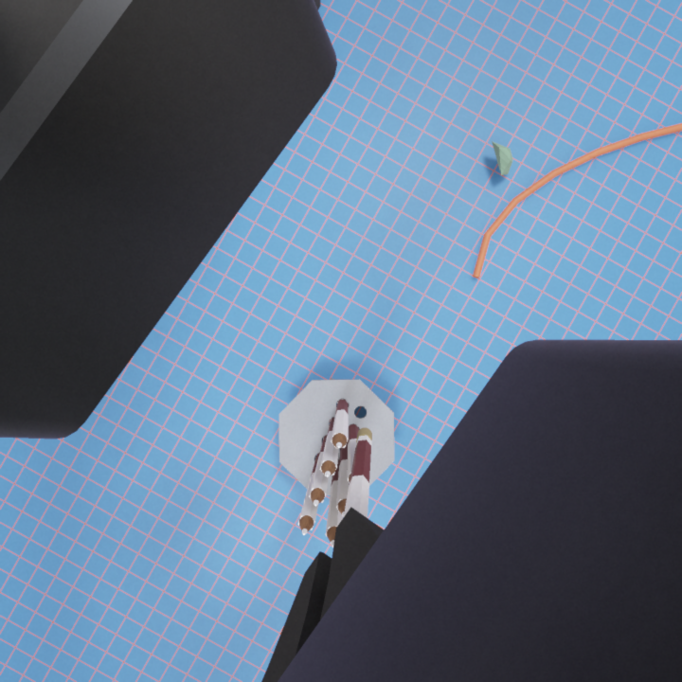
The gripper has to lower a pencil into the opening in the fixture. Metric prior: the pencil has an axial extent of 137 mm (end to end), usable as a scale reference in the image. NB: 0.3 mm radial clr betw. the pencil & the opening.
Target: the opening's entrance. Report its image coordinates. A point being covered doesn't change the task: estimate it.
(360, 412)
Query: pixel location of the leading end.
(364, 434)
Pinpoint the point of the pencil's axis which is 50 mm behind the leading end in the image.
(360, 469)
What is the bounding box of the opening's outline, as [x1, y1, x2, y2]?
[354, 406, 366, 418]
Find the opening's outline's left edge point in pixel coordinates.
(354, 412)
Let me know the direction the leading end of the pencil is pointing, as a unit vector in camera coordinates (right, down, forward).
[0.07, -0.06, 1.00]
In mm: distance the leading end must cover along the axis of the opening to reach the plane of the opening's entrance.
Unclear when looking along the axis: roughly 44 to 74 mm. A look from the side would help.
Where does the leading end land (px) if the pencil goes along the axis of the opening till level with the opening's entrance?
(361, 413)
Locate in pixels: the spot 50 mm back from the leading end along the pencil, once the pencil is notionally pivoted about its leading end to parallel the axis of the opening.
(369, 461)
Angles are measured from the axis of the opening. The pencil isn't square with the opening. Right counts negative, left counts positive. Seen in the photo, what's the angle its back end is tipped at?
3.9°
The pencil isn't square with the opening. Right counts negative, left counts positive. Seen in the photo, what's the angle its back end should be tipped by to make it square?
-3.9°
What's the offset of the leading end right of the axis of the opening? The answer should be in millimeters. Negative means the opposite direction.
0.5
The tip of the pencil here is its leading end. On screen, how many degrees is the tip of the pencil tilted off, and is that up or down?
3.5°, up
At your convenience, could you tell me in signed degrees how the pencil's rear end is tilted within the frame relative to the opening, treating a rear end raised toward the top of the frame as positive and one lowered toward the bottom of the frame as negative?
-3.5°
